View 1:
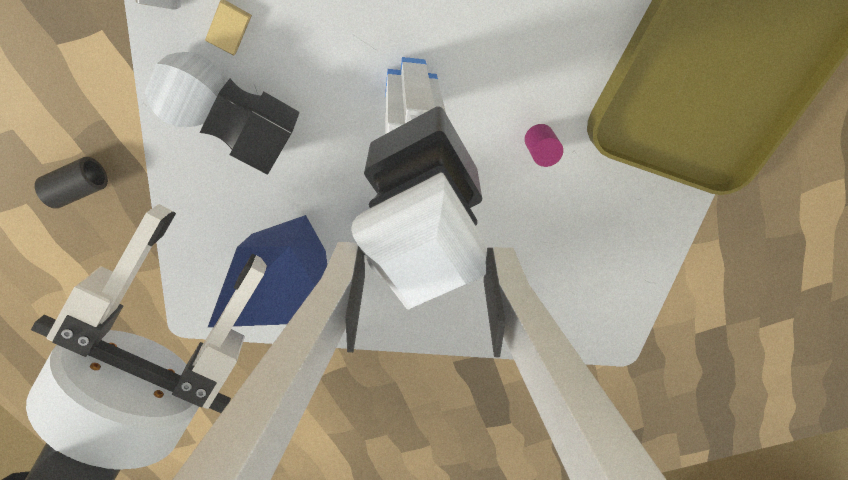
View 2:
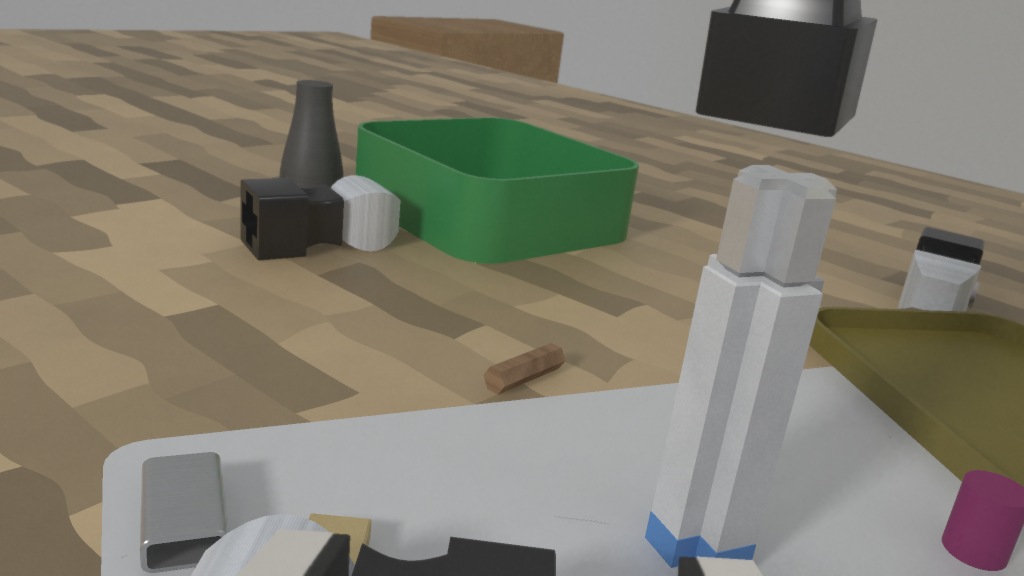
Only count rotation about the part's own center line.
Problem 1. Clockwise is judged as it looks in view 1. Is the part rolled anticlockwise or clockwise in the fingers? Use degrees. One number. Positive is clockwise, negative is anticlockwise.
-31.8

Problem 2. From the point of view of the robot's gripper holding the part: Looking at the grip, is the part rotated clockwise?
no
